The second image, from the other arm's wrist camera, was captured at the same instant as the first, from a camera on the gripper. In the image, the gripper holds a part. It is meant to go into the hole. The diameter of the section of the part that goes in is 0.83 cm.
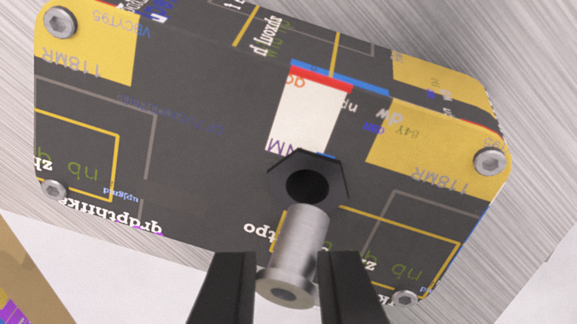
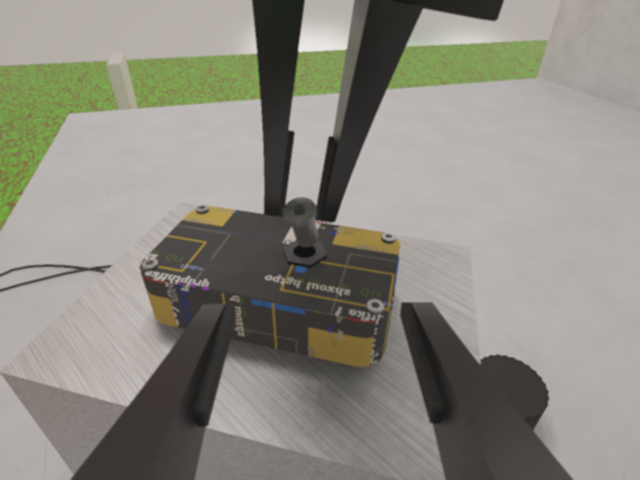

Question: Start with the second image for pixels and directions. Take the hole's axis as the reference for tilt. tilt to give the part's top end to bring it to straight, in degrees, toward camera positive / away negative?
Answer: -19.2°

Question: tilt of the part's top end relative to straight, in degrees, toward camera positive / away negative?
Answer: +19.2°
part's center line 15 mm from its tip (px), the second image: (300, 212)

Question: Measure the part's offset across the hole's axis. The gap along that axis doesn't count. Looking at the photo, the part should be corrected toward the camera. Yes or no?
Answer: No
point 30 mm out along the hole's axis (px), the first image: (285, 303)
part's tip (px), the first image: (308, 216)
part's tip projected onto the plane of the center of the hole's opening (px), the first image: (312, 193)
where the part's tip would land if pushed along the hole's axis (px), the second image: (307, 253)
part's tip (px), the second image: (307, 237)
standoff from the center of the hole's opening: 7 mm
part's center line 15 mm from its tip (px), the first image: (285, 288)

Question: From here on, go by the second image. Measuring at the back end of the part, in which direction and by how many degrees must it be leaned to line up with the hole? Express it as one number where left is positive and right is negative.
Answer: -9.1°

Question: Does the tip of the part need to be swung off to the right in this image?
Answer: No.

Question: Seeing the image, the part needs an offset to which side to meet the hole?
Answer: The left

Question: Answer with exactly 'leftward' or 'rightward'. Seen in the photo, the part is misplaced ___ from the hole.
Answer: rightward
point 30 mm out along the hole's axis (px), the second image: (303, 179)
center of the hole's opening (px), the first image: (307, 187)
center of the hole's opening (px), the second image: (304, 250)
